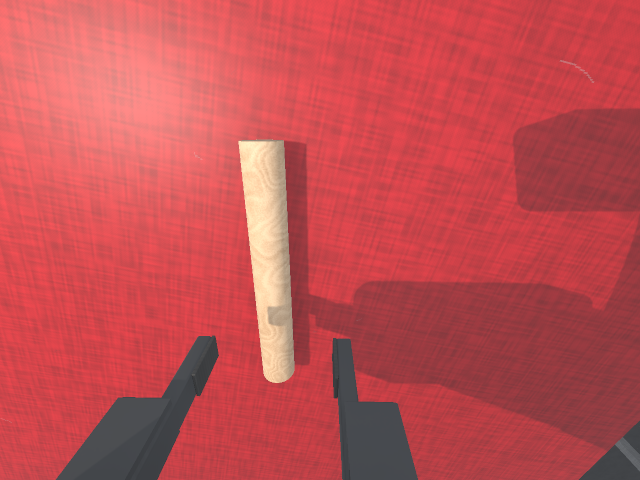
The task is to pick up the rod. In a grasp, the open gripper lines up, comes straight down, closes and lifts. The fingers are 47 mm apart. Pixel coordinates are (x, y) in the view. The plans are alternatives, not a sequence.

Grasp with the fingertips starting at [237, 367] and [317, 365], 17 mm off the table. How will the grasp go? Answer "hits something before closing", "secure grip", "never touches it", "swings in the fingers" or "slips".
slips

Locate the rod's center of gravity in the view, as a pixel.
[271, 275]

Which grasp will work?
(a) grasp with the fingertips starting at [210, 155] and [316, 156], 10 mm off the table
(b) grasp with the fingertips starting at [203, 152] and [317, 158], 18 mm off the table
(a)

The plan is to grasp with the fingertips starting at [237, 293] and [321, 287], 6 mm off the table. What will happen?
It's held firmly, and lifts cleanly.

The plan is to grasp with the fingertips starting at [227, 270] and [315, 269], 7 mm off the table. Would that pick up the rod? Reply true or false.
true

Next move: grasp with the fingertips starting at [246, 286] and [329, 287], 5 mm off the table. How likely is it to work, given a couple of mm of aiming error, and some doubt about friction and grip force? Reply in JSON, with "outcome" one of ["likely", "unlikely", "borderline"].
{"outcome": "likely"}

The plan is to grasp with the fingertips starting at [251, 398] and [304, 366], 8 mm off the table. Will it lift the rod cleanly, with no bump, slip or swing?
No

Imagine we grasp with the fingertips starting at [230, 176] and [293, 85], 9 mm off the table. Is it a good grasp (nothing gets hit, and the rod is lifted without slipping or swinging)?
No

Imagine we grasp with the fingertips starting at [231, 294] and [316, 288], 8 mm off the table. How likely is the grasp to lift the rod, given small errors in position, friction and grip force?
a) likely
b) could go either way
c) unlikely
a
